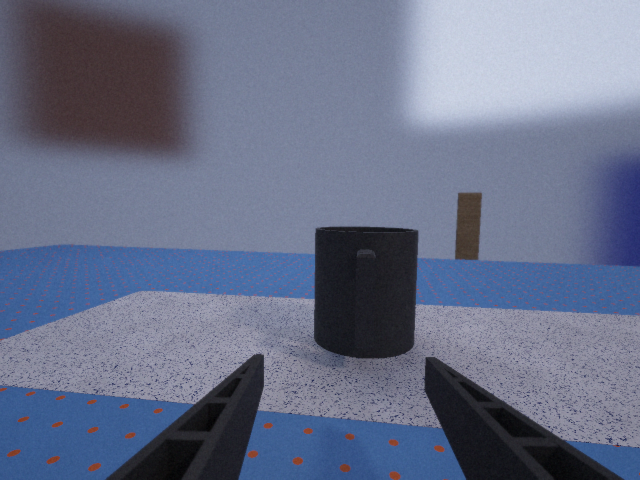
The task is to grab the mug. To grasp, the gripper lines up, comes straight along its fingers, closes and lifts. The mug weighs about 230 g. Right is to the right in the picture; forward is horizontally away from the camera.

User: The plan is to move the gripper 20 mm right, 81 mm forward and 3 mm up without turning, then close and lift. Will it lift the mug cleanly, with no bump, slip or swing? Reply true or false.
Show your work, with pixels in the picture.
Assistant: Open fingertips: [314, 308] and [417, 310]
Their height above the table: 43 mm
Way in: clear.
The fingers overlap it by 6 mm from their tips.
Width at the pads: 12 mm
Once gripped, the pads press on it head-on.
Weight: about 230 g
Center of mass: [364, 293]
The pads can hold that.
Answer: true

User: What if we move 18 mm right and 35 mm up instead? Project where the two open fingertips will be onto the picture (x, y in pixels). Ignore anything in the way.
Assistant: [309, 286] and [474, 289]

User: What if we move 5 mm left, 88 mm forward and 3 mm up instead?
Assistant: [277, 304] and [376, 306]

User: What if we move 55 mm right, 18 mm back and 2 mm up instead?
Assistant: [408, 391] and [593, 394]

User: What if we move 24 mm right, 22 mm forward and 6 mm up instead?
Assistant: [323, 337] and [463, 339]

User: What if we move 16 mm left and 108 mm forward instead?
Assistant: [266, 300] and [357, 302]

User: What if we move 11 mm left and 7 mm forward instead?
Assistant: [240, 363] and [394, 365]

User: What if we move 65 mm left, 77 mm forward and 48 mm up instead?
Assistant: [179, 236] and [285, 237]
